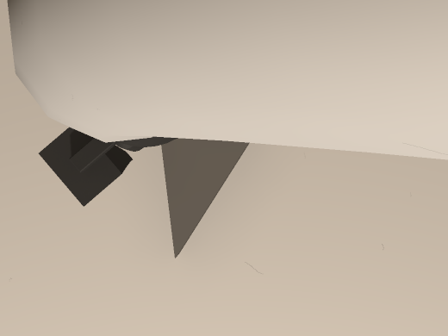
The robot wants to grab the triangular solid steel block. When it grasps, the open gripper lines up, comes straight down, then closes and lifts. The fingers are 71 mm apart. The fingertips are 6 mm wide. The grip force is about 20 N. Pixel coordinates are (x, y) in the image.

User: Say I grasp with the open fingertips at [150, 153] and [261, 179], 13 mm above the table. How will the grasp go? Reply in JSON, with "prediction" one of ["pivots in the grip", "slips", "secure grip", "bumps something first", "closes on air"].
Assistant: {"prediction": "secure grip"}
